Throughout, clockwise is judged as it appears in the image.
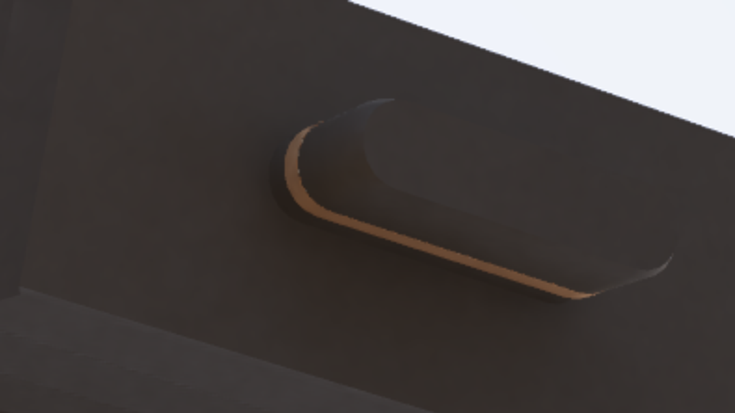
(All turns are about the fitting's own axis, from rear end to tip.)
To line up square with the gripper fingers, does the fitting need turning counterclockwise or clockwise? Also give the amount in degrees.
Clockwise, 31°
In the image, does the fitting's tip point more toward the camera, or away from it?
Toward
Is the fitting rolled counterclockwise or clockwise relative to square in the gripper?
Counterclockwise
